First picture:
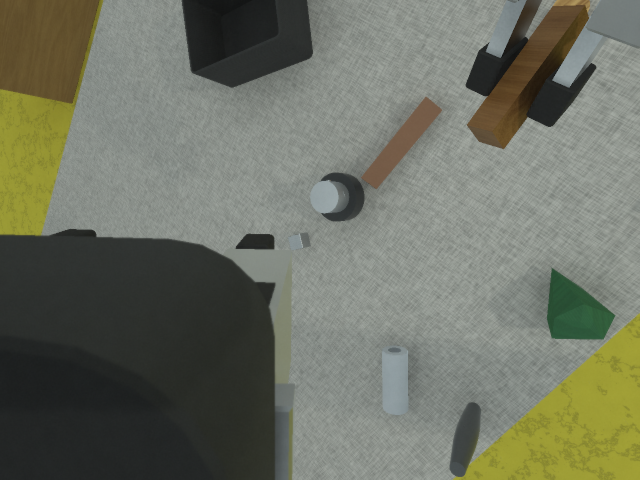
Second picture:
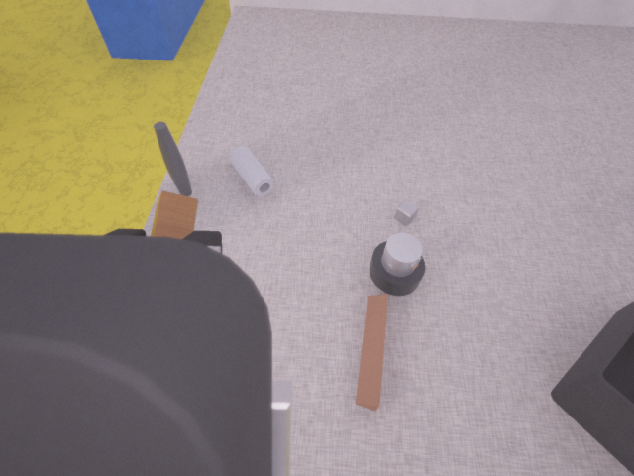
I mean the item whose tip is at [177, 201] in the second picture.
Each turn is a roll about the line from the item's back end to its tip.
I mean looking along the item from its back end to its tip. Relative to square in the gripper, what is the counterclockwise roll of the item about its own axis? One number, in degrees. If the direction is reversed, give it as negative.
-29
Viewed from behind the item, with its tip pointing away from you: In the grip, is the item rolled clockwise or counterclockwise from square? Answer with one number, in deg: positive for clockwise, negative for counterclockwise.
+29
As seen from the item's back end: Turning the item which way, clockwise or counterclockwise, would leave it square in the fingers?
Counterclockwise
